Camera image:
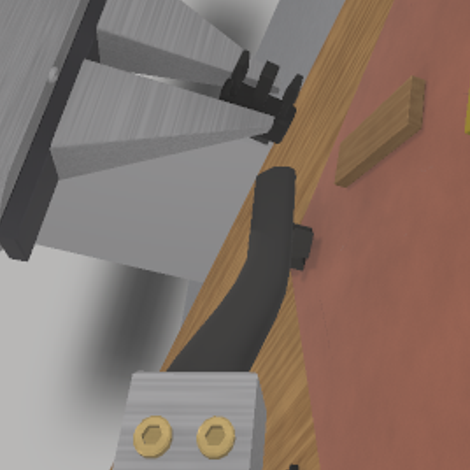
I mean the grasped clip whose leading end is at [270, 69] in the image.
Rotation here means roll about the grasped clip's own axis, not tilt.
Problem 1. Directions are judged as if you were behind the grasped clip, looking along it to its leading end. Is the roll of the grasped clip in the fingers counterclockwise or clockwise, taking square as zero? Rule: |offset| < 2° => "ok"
counterclockwise
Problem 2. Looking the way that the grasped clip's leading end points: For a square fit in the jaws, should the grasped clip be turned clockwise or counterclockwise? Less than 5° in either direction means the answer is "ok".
clockwise
